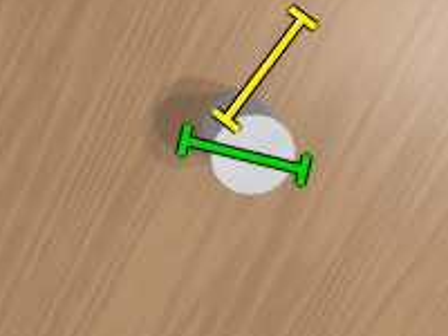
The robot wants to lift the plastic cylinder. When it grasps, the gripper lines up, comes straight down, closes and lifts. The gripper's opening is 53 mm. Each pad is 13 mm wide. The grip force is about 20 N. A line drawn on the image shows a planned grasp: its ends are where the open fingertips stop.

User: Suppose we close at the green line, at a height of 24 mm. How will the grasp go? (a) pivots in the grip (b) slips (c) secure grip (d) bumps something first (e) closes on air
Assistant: c
